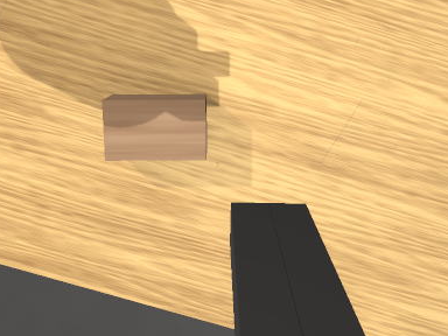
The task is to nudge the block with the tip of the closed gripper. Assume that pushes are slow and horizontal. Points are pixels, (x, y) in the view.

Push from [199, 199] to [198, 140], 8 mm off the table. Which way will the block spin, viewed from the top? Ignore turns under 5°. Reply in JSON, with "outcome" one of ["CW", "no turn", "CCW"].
{"outcome": "CCW"}
